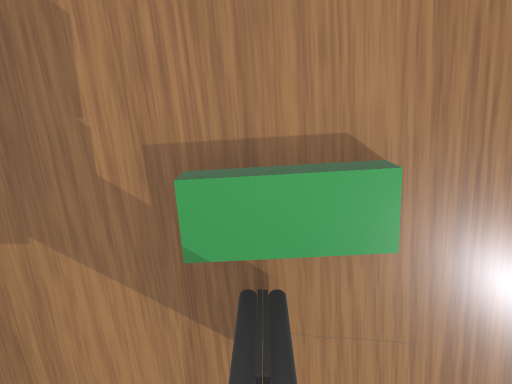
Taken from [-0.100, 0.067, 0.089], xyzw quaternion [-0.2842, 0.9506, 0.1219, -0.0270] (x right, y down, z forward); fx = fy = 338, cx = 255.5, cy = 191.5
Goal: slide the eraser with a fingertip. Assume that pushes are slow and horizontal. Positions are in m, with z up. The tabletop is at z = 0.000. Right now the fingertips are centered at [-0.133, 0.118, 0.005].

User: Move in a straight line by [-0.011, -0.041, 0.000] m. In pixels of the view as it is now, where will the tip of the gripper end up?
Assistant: [383, 232]

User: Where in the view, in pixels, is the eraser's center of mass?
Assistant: [286, 210]

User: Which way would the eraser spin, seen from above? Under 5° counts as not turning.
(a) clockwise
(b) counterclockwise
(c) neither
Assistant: b
